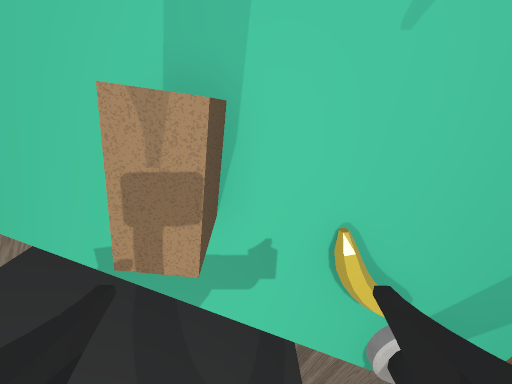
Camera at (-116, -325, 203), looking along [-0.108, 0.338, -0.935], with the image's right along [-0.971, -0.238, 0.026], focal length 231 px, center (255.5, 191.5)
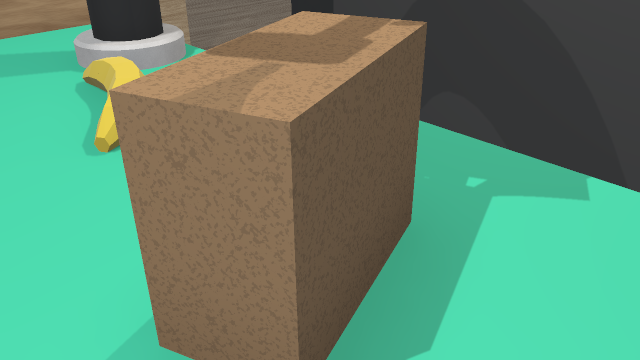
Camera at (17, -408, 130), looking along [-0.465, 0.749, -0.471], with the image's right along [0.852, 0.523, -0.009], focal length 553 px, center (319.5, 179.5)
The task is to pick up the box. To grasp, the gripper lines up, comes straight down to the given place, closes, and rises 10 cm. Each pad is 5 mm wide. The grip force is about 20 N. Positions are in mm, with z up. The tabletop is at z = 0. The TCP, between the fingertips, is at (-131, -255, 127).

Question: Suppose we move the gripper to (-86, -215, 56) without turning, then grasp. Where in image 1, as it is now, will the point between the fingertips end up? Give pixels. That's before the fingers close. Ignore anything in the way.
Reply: (176, 249)

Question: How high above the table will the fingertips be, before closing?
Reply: 56 mm

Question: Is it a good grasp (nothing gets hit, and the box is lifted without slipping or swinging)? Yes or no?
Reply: Yes
